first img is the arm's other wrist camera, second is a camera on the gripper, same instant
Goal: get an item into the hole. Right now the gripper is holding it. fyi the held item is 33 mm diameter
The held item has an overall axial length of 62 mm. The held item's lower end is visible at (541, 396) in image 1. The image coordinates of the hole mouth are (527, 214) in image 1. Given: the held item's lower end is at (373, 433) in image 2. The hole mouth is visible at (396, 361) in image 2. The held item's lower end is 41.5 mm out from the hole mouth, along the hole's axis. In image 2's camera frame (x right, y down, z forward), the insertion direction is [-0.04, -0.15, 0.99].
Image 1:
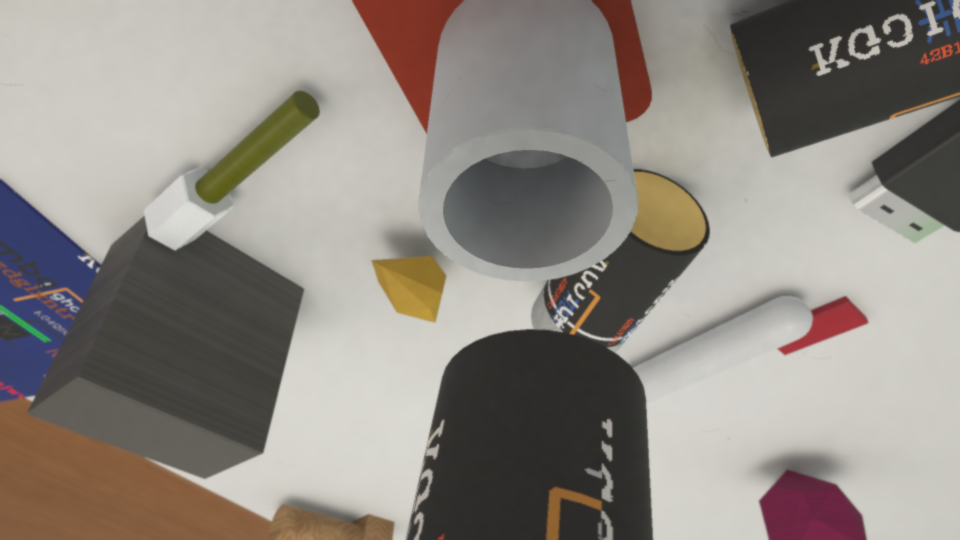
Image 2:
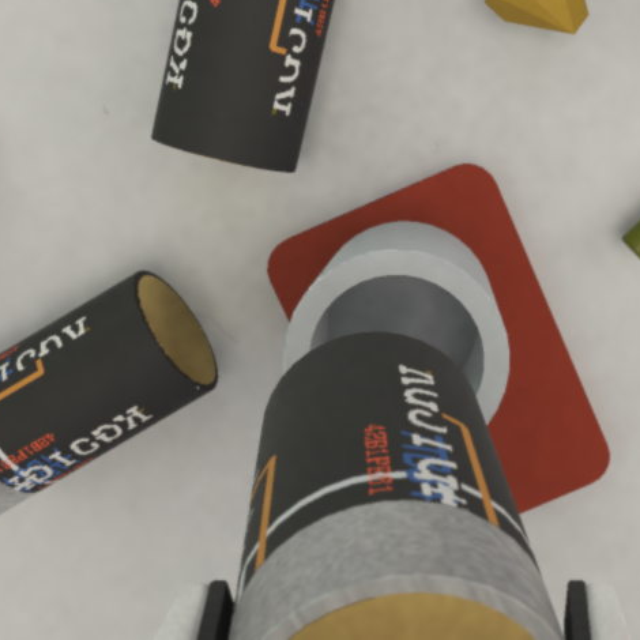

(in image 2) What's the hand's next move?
Tilt the item's back end 6.1 deg left and 7.6 deg up in the image, pivoting on its tip. Shift the item 1.9 mm right and 0.7 mm up in the image. Then guide it straight in.
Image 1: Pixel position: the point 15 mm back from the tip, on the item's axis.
(534, 479)
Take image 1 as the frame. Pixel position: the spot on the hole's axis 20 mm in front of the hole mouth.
(528, 293)
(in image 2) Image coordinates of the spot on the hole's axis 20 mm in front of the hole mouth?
(392, 389)
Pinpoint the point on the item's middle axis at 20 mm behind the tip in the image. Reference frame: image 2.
(380, 502)
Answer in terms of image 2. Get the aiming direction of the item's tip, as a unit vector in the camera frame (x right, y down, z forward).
[-0.14, -0.28, 0.95]
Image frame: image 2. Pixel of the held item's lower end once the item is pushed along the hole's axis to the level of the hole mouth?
(387, 364)
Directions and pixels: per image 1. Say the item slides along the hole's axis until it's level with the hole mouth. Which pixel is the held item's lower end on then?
(537, 212)
